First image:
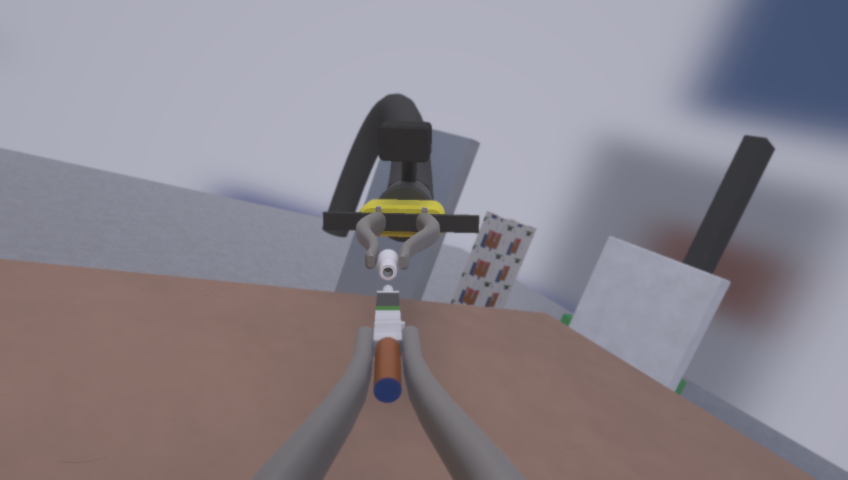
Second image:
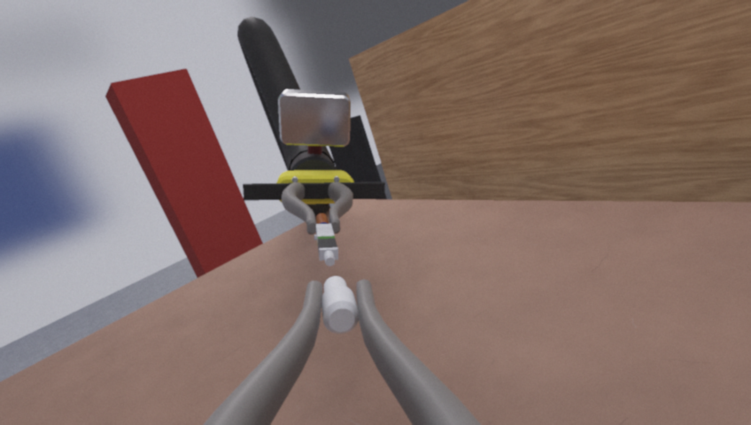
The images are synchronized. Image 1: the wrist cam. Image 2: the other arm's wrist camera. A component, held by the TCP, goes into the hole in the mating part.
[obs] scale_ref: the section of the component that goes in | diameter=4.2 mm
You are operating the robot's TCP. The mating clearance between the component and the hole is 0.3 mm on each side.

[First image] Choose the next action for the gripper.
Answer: It's lined up and straight, so slide it straight in.
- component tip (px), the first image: (387,289)
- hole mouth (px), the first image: (388,272)
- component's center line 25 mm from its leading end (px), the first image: (387,313)
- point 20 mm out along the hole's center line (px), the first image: (387,286)
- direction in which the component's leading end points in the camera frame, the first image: [-0.08, -0.21, 0.97]
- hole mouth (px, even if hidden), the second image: (335,286)
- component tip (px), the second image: (330,261)
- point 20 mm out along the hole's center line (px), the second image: (330,265)
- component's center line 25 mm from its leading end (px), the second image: (326,243)
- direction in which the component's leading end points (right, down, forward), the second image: [0.19, 0.23, -0.95]
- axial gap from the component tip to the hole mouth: 25 mm
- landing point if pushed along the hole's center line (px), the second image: (335,286)
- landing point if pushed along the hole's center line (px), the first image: (388,272)
